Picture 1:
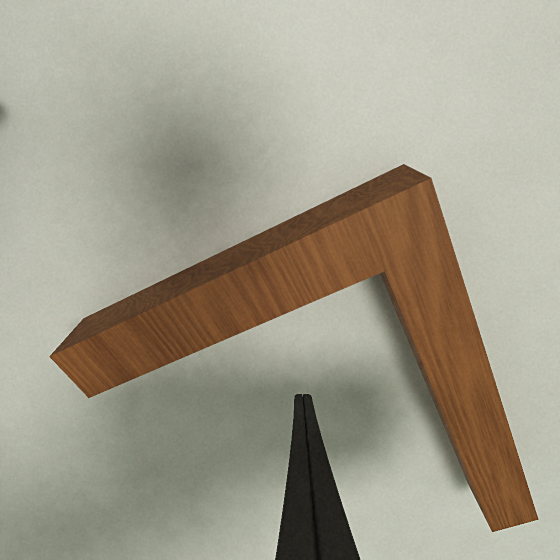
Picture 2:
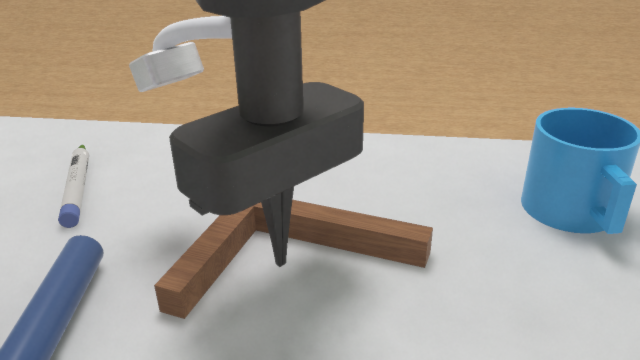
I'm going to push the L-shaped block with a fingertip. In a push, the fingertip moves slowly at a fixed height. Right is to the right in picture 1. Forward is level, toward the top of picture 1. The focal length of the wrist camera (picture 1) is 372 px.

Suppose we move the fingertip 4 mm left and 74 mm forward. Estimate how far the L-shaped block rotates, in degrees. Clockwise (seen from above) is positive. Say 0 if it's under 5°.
10
